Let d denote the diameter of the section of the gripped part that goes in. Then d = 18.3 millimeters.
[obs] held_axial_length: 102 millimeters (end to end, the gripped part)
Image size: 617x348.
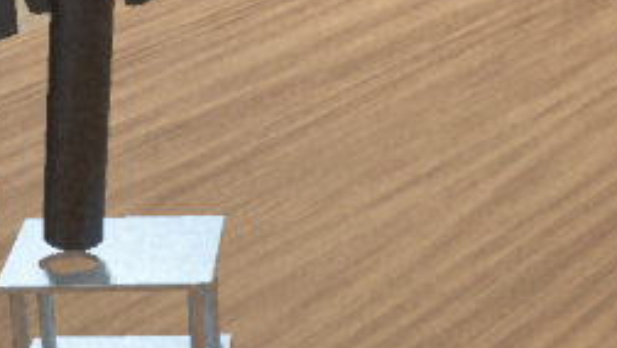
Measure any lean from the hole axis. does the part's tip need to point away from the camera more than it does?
no

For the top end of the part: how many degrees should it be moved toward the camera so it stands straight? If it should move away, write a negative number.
-5°

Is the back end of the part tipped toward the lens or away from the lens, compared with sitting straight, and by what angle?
Toward the lens, 5°

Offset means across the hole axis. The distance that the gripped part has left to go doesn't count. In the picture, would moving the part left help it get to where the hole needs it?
Yes

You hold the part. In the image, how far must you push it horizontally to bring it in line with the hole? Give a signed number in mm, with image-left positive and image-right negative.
+1.8 mm

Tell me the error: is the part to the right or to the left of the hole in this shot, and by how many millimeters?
To the right, 1.8 millimeters

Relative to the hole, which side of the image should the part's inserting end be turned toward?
Right
